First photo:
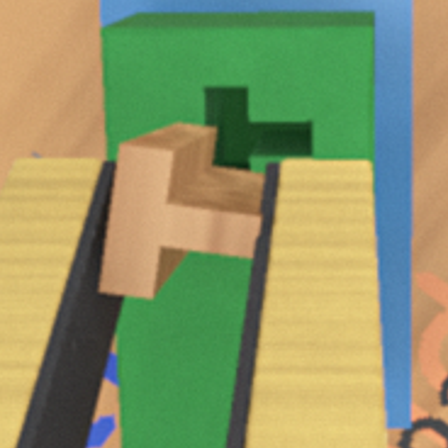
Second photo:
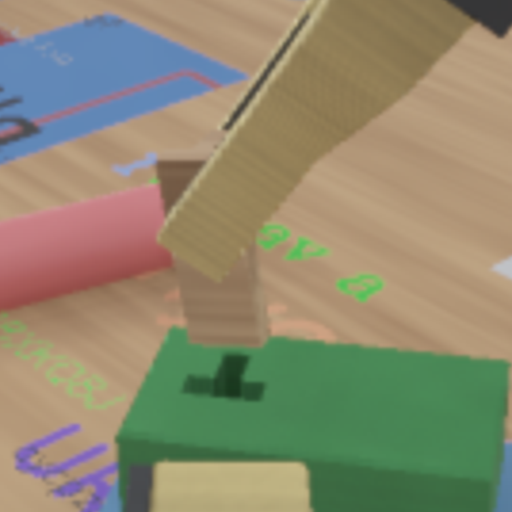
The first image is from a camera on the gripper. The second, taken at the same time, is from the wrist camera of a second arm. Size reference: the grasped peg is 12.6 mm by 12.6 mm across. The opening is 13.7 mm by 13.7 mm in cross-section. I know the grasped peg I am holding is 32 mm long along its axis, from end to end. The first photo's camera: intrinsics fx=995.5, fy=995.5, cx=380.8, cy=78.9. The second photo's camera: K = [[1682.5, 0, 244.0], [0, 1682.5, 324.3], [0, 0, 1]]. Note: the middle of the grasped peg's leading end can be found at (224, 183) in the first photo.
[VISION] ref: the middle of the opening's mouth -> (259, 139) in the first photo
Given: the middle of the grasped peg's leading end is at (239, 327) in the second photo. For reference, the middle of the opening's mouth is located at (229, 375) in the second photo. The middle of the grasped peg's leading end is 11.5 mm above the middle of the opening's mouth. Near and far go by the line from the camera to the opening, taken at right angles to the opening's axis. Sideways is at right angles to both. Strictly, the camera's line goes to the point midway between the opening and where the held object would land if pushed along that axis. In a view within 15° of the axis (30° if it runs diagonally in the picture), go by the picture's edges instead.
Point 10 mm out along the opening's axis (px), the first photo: (249, 158)
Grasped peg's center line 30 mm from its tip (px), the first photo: (187, 223)
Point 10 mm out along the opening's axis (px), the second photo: (227, 324)
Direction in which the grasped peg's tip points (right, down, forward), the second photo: [0.16, 0.88, 0.44]
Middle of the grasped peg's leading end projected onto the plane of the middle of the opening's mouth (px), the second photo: (240, 385)
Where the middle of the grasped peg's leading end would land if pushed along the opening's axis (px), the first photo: (237, 159)

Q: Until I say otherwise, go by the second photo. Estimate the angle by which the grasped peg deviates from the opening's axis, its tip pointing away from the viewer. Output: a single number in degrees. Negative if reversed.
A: -5

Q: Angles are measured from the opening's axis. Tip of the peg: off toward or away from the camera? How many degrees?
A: Toward, 5°

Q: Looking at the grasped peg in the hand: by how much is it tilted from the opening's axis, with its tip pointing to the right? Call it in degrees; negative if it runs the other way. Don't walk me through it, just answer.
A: 8

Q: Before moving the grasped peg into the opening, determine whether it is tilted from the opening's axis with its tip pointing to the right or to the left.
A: Right

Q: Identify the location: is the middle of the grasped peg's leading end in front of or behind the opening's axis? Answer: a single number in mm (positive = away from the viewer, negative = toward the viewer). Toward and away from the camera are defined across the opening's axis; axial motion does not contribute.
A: -3

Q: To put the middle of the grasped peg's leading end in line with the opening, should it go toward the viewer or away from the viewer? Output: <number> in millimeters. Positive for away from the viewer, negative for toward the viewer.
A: 3

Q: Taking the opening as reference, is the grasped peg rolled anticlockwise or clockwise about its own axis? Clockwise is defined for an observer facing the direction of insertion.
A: Clockwise

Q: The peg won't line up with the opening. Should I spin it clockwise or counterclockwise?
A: Spin it 9° counterclockwise.
